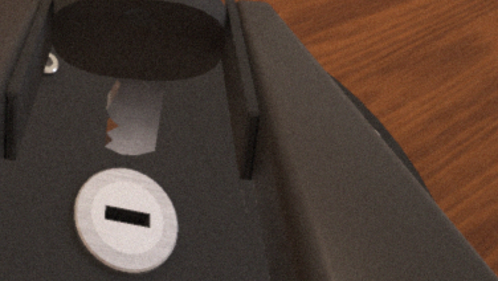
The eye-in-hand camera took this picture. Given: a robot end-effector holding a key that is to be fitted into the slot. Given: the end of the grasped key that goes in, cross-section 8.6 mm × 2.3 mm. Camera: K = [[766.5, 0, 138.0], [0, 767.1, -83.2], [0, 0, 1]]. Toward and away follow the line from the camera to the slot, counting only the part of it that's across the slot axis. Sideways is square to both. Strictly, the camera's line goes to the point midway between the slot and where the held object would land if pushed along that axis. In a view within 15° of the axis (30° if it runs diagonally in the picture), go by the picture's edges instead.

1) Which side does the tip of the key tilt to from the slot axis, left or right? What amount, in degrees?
8° right
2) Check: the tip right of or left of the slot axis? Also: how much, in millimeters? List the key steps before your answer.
Tip at [129, 148], slot at [127, 216]
Gap along the axis ≈ 23.9 mm
Pushed straight in, it lands at [91, 214]
Its miss has a component of 32.2 px left
Scale that way ≈ 5.28 px/mm
Offset = 32.2 / 5.28 = 6.1 mm
=> 6.1 mm left
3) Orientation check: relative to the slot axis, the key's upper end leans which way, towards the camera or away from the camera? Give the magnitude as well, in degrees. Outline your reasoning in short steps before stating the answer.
Tip at [129, 148]
30 mm back along its center line: [135, 72]
If it were straight, that would be at [190, 39]
The difference has a component of 48.8 px towards the camera
At about 5.1 px/mm, that's 48.8 / 5.1 = 9.6 mm
Its upper end leans asin(9.6 / 30) = 19° that way, so its tip points away from the camera
=> 19° towards
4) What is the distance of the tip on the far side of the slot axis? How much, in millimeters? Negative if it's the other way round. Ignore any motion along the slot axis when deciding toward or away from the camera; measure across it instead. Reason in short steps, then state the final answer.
Tip at [129, 148], slot at [127, 216]
Gap along the axis ≈ 23.9 mm
Pushed straight in, it lands at [91, 214]
Its miss has a component of 19.2 px towards the camera
Scale that way ≈ 4.67 px/mm
Offset = 19.2 / 4.67 = 4.1 mm
=> -4.1
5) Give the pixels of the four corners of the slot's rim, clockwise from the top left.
[105, 204], [150, 213], [150, 228], [104, 219]
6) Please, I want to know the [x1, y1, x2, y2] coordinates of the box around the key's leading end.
[120, 140, 137, 155]
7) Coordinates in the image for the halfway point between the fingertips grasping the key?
[139, 14]
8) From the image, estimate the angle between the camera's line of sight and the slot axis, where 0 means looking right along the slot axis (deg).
33
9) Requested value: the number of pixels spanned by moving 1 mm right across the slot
5.3
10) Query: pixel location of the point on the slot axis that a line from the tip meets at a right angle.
[168, 150]
